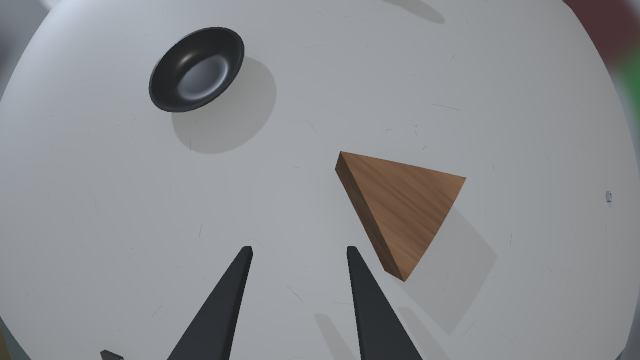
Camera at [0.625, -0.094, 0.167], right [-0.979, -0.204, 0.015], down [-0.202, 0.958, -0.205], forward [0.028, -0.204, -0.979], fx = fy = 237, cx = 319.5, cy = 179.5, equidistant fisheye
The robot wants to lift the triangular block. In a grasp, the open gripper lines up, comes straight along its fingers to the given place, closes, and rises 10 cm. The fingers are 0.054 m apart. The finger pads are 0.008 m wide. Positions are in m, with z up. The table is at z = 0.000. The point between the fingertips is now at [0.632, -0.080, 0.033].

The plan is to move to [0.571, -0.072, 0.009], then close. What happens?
It slips out as the fingers close.

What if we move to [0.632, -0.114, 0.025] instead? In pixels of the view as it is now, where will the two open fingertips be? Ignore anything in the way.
[267, 195] and [355, 194]

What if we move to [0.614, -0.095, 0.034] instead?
[287, 233] and [382, 230]
